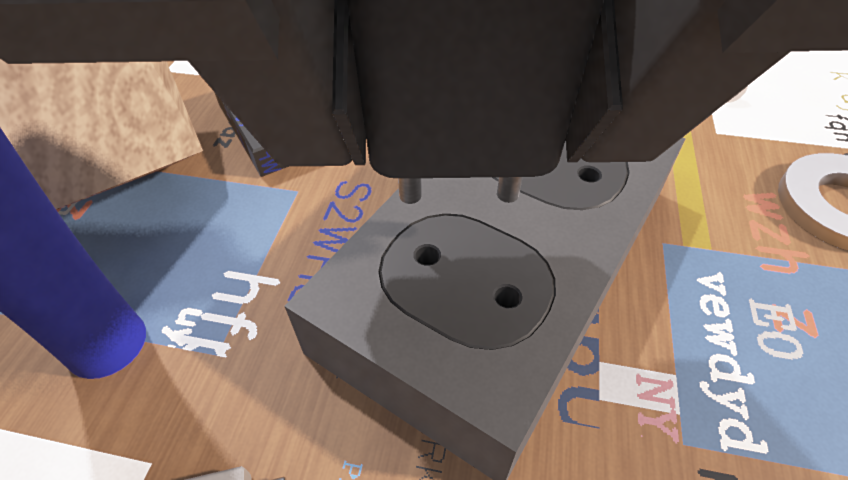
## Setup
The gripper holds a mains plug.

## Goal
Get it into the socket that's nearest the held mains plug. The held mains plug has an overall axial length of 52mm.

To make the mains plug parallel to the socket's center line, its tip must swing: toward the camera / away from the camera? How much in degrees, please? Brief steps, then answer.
Tip at (458, 196)
30 mm back along its center line: (467, 66)
If it were straight, that would be at (466, 58)
The difference has a component of 7.5 px toward the camera
At about 3.7 px/mm, that's 7.5 / 3.7 = 2.0 mm
Its top leans asin(2.0 / 30) = 4° that way, so its tip points away from the camera
Answer: toward, 4°

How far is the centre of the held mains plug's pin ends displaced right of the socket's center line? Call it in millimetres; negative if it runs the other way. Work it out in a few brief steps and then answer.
Tip at (458, 196), socket at (466, 274)
Gap along the axis ≈ 13.3 mm
Pushed straight in, it lands at (456, 239)
Its miss has a component of 11.6 px left
Scale that way ≈ 4.78 px/mm
Offset = 11.6 / 4.78 = 2.4 mm
Answer: -2.4

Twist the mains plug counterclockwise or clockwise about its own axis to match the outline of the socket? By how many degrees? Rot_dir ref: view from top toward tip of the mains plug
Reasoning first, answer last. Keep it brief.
Across its tip, its midline runs from (399, 197) to (518, 195)
Matched to the socket, that would run from (410, 172) to (511, 222)
So it's rolled about 34° counterclockwise
Answer: clockwise, 34°

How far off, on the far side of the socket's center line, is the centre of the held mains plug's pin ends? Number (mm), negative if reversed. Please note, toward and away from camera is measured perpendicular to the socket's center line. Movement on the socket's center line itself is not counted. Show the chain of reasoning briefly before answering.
Tip at (458, 196), socket at (466, 274)
Gap along the axis ≈ 13.3 mm
Pushed straight in, it lands at (456, 239)
Its miss has a component of 34.3 px away from the camera
Scale that way ≈ 3.77 px/mm
Offset = 34.3 / 3.77 = 9.1 mm
Answer: 9.1

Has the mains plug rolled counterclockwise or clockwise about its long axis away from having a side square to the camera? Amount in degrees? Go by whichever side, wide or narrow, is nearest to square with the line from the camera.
counterclockwise, 5°

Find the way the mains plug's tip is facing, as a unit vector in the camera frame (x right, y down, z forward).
[0.01, 0.58, 0.81]

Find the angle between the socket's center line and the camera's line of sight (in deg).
36°
